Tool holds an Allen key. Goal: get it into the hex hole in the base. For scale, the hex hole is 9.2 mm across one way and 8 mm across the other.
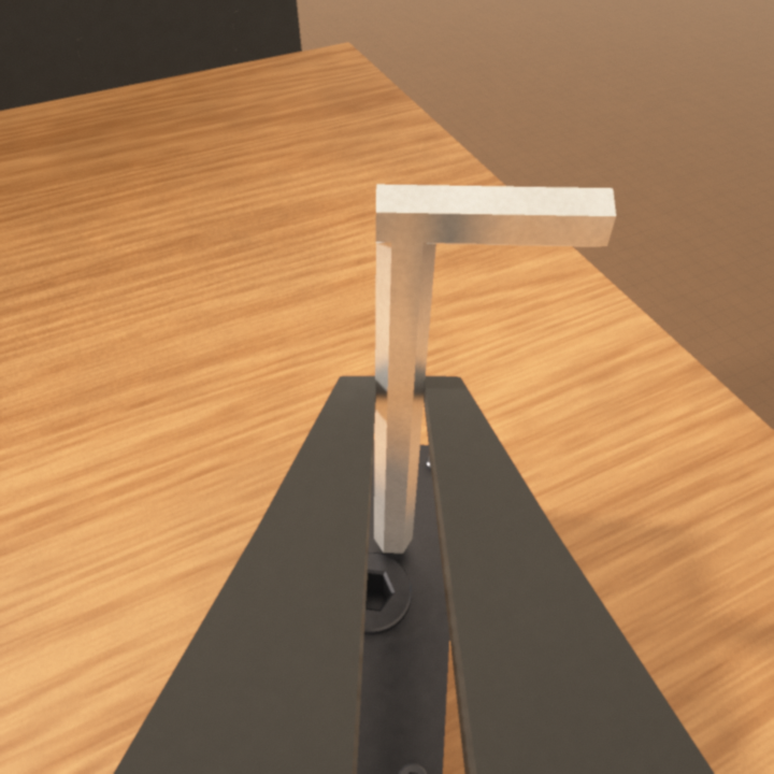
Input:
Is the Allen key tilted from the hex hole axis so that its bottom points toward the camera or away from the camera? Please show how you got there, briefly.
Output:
Bottom at (393, 539)
50 mm back along its center line: (400, 373)
If it were straight, that would be at (395, 405)
The difference has a component of 33.2 px away from the camera
At about 4.53 px/mm, that's 33.2 / 4.53 = 7.3 mm
Its top leans asin(7.3 / 50) = 8° that way, so its bottom points toward the camera
Answer: toward

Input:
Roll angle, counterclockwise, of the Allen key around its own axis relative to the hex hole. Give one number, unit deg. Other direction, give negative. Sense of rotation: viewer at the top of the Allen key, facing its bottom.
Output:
6

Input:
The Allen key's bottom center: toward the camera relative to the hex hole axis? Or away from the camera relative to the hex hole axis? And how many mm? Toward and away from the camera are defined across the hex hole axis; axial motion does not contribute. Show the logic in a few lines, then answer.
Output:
Bottom at (393, 539), hex hole at (371, 589)
Gap along the axis ≈ 1.9 mm
Pushed straight in, it lands at (393, 543)
Its miss has a component of 45.8 px away from the camera
Scale that way ≈ 4.2 px/mm
Offset = 45.8 / 4.2 = 10.9 mm
Answer: away, 10.9 mm

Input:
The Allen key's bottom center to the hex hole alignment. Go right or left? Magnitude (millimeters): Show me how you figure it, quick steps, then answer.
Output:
Bottom at (393, 539), hex hole at (371, 589)
Gap along the axis ≈ 1.9 mm
Pushed straight in, it lands at (393, 543)
Its miss has a component of 22.6 px right
Scale that way ≈ 4.41 px/mm
Offset = 22.6 / 4.41 = 5.1 mm
Answer: left, 5.1 mm

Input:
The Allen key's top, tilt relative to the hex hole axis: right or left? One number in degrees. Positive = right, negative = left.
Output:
1

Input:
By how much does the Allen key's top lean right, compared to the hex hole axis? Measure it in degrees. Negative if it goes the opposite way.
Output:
1

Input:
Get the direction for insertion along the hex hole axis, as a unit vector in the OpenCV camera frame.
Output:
[0.01, 0.63, 0.78]
